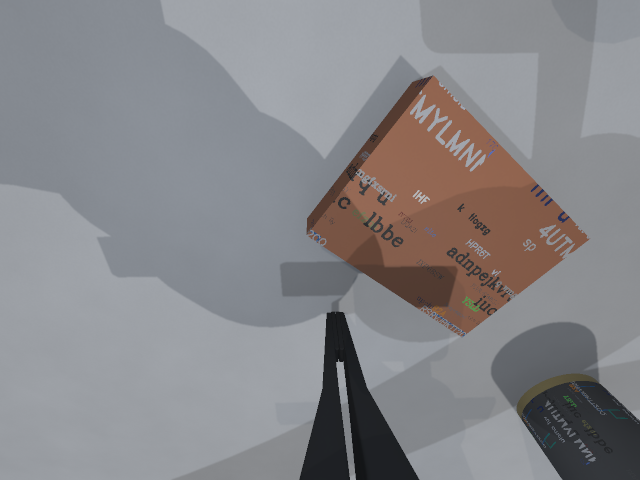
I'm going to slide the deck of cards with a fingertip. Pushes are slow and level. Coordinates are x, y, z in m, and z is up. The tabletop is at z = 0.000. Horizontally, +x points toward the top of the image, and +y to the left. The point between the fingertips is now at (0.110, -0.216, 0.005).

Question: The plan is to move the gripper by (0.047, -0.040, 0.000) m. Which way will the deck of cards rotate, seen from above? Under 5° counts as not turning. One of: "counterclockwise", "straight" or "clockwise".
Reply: straight
